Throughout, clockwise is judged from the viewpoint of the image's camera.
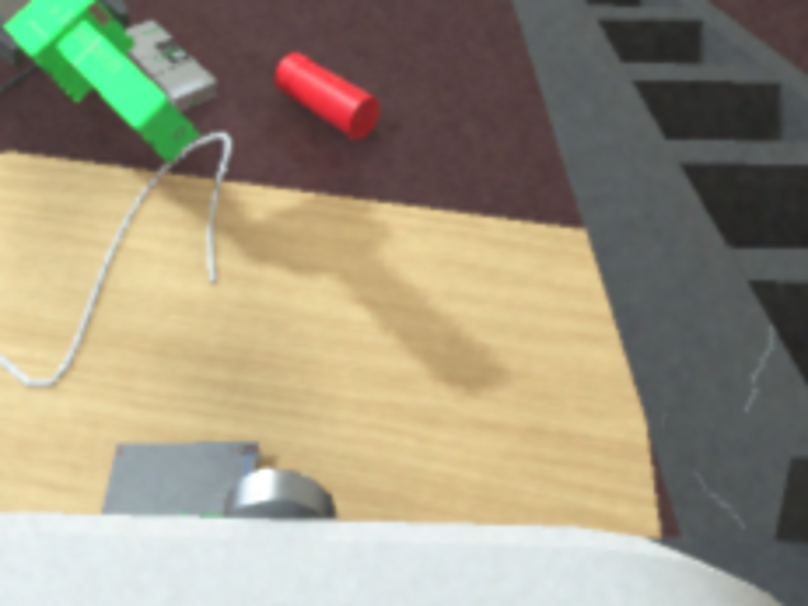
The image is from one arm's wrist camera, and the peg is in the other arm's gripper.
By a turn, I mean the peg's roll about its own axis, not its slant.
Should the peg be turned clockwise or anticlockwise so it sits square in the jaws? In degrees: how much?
29° clockwise
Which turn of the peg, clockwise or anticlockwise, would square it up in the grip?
clockwise
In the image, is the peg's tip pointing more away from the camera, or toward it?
toward
